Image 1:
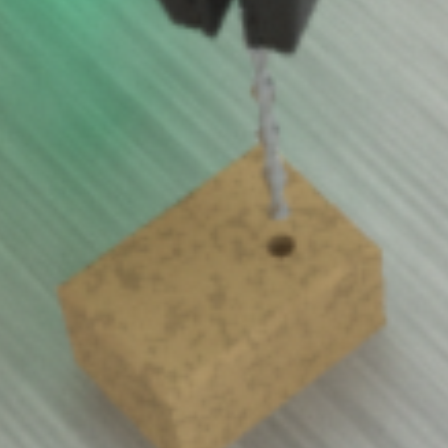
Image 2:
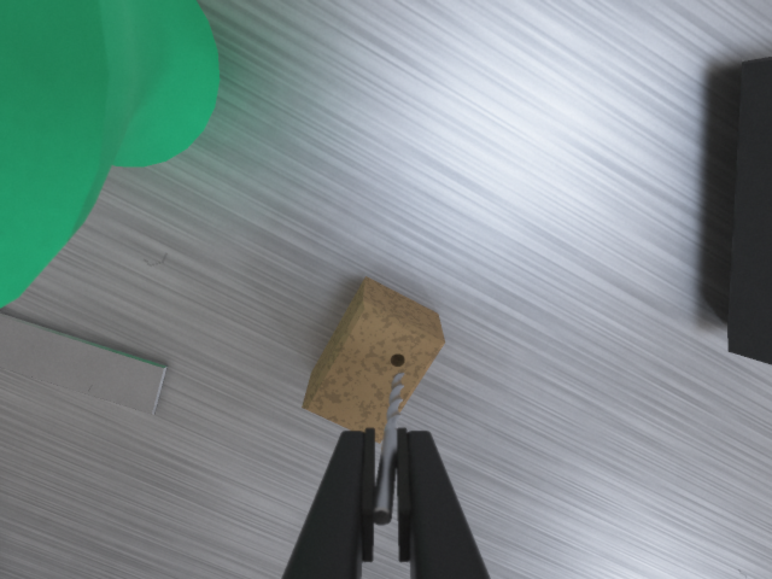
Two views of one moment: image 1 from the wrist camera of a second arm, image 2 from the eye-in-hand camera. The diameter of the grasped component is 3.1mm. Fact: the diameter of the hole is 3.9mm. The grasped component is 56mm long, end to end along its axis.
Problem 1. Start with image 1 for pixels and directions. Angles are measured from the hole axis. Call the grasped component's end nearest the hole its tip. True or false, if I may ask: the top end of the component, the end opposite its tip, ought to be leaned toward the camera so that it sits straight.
True
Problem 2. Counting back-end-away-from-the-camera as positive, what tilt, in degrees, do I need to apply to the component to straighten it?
-8 degrees
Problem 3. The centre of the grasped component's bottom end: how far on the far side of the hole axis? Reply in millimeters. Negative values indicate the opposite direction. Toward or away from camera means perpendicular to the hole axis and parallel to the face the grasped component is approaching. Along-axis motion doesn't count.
-0.3
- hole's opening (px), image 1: (281, 245)
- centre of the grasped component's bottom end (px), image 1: (277, 215)
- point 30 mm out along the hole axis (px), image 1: (265, 115)
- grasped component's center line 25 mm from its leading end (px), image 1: (261, 81)
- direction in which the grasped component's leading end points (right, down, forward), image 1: [0.04, 0.67, 0.74]
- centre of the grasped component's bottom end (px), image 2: (398, 375)
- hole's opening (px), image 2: (397, 360)
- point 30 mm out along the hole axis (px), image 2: (400, 426)
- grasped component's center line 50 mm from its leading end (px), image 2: (384, 492)
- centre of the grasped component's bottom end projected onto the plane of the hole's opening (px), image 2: (398, 361)
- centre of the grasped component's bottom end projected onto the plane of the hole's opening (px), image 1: (281, 247)
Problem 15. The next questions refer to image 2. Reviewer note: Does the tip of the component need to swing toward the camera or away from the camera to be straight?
The tip needs to swing 8° toward the camera.
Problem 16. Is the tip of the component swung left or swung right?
It's swung right.
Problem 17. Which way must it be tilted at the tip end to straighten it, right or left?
left
